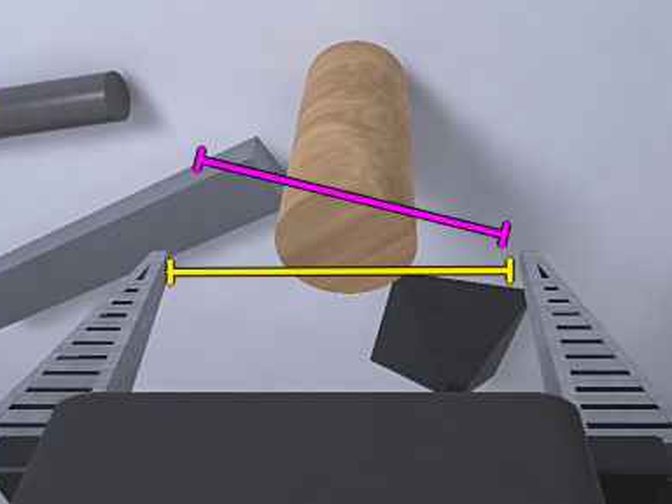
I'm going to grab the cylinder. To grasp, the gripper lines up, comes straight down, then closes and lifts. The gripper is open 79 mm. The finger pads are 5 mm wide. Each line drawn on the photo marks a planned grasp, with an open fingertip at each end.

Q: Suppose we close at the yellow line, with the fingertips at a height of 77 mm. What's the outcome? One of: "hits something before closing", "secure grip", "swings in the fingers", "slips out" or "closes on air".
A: closes on air
